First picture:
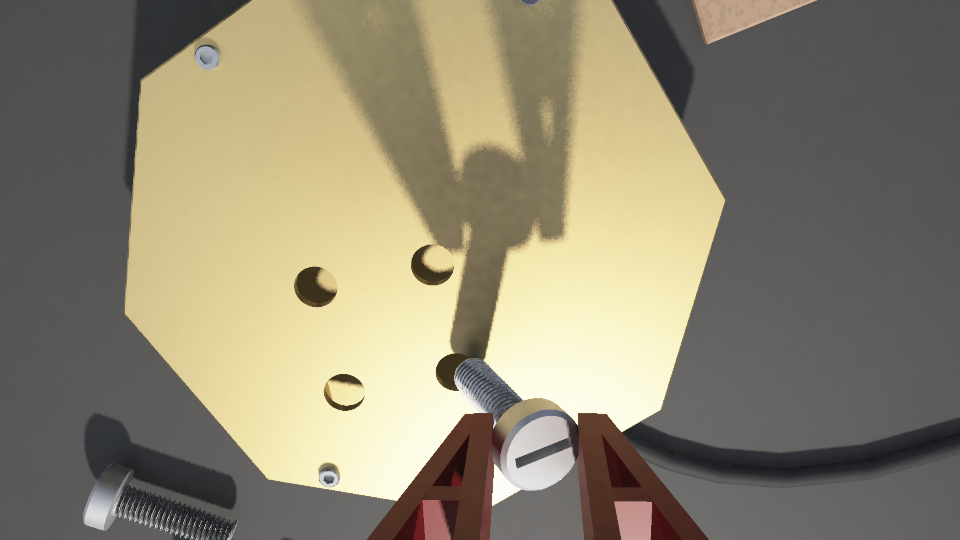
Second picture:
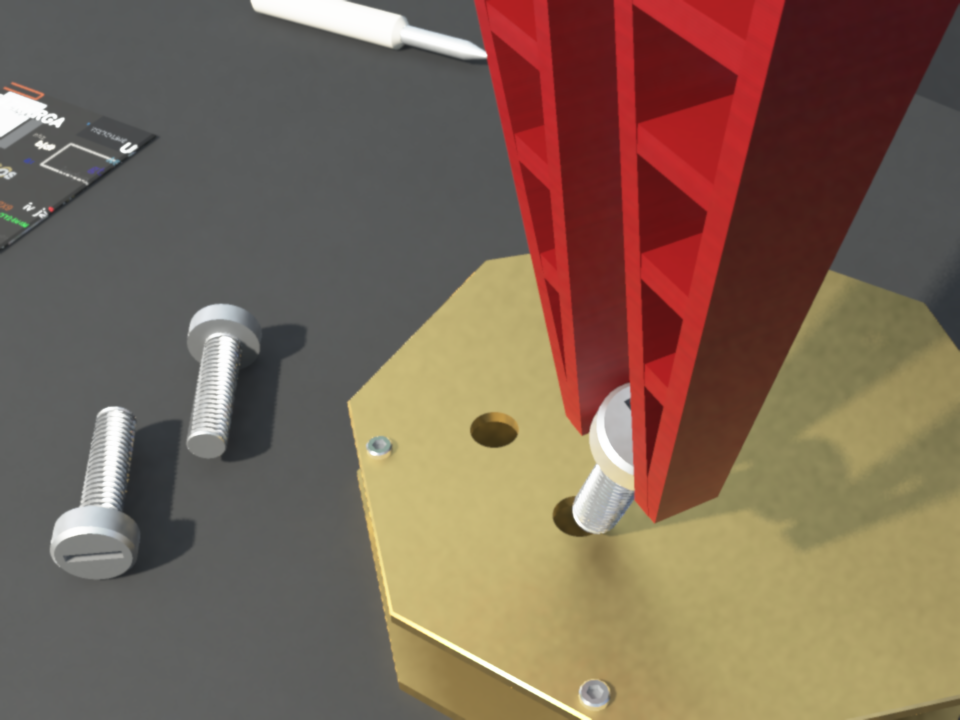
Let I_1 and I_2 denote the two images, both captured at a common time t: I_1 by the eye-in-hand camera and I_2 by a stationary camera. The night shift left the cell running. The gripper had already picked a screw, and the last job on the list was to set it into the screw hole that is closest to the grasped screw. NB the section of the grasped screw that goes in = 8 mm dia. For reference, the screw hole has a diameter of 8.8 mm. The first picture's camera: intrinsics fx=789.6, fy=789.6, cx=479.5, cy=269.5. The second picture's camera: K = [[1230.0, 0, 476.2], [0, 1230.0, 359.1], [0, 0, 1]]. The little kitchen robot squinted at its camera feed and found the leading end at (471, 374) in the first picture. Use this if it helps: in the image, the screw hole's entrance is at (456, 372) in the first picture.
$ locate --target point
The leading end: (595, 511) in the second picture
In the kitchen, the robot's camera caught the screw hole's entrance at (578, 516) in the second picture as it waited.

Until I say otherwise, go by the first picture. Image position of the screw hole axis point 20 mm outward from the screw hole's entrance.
(454, 418)
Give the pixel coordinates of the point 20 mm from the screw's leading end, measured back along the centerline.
(510, 416)
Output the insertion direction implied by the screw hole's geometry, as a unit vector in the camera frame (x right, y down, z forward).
[-0.02, -0.31, 0.95]
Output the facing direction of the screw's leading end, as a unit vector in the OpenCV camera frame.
[-0.37, -0.27, 0.89]
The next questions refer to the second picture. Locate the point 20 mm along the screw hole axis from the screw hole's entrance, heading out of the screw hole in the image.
(583, 435)
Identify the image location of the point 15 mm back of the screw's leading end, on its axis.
(617, 477)
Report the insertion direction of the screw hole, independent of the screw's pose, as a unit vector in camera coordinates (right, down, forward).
[0.02, 0.72, 0.70]
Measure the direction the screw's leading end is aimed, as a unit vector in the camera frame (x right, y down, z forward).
[-0.14, 0.46, 0.88]
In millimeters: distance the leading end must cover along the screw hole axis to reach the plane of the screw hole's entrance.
4.0 mm
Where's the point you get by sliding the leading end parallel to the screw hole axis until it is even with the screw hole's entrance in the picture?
(594, 526)
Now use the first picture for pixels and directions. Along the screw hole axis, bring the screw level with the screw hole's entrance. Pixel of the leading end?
(470, 366)
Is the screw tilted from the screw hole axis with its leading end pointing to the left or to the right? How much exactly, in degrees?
Left, 21°
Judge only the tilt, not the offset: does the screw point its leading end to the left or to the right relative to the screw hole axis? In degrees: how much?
Left, 21°
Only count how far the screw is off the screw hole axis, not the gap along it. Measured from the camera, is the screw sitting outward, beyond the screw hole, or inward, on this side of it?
Inward
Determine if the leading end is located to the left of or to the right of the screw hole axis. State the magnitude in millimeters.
Right, 3.1 mm
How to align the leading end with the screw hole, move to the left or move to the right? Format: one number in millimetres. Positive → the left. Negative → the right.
3.1
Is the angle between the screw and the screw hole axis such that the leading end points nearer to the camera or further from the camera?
Further
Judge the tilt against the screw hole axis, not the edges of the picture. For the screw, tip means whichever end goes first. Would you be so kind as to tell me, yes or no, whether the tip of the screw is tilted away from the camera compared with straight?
Yes
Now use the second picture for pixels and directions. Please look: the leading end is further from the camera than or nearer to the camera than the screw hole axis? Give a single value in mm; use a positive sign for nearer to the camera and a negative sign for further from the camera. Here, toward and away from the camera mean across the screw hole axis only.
2.0
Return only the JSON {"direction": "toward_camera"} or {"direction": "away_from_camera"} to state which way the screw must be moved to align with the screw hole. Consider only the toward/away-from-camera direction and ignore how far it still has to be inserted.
{"direction": "away_from_camera"}
